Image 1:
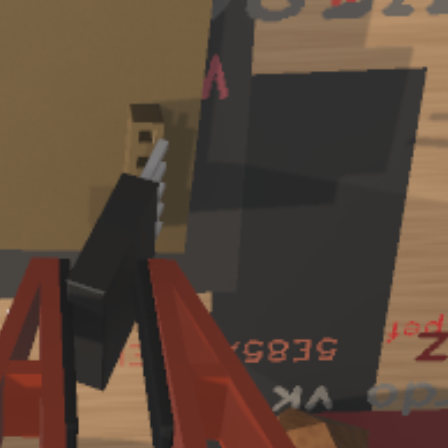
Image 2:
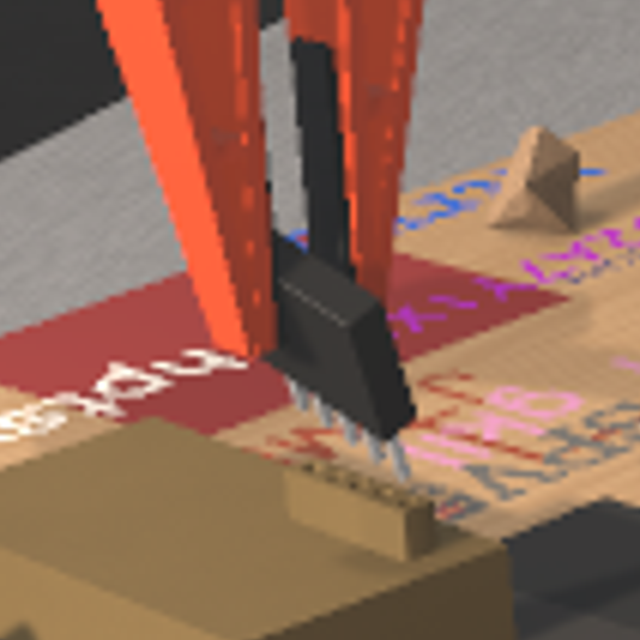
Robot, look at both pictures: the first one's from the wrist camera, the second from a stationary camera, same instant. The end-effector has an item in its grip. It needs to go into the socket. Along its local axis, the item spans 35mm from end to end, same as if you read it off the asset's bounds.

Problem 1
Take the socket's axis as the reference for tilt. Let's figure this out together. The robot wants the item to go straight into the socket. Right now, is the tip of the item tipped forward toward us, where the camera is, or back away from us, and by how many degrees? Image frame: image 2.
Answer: Back away from us, 28 degrees.
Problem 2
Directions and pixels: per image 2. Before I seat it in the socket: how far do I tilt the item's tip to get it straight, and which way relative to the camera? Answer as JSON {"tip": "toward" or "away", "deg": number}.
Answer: {"tip": "toward", "deg": 28}
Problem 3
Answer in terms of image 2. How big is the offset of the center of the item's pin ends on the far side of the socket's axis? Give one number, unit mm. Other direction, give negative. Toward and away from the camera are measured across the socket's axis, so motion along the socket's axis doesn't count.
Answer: 4
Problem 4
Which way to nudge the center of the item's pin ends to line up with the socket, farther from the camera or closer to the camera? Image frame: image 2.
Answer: closer
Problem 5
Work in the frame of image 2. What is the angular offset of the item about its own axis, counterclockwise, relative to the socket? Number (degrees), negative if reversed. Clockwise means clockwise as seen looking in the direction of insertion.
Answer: 0
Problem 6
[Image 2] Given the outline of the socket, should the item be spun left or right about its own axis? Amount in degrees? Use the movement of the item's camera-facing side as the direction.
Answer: 0 degrees
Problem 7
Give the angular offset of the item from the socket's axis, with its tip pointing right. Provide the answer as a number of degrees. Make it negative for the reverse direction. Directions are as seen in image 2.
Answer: 9
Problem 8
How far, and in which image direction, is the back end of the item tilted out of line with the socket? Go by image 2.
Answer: 9° to the left
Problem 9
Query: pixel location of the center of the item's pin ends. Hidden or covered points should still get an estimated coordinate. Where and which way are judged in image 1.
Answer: [160, 185]
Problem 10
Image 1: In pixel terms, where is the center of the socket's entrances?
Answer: [142, 188]
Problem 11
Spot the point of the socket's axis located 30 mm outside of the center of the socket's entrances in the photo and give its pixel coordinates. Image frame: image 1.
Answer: [159, 287]
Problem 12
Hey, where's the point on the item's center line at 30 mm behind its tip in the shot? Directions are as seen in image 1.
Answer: [96, 317]
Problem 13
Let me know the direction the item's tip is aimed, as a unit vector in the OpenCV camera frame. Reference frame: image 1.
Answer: [0.41, -0.69, 0.59]
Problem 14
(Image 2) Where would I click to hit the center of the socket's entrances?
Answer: [357, 484]
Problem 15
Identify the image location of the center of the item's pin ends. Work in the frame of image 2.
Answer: [353, 441]
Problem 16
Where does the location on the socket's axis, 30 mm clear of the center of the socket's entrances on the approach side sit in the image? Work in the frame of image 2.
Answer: [337, 271]
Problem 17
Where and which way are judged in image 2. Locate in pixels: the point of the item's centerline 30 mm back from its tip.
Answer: [304, 291]
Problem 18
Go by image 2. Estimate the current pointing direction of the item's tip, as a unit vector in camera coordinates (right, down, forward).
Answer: [0.22, 0.71, 0.67]
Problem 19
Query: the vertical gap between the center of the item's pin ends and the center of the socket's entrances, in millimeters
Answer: 5 mm
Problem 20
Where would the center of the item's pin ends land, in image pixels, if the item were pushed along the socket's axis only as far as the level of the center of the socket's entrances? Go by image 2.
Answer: [356, 473]
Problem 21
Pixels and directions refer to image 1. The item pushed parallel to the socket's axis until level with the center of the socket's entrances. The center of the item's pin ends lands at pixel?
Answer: [158, 171]
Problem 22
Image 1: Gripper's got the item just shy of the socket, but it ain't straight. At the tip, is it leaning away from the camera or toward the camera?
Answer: Toward
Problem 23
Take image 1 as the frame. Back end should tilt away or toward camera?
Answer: toward
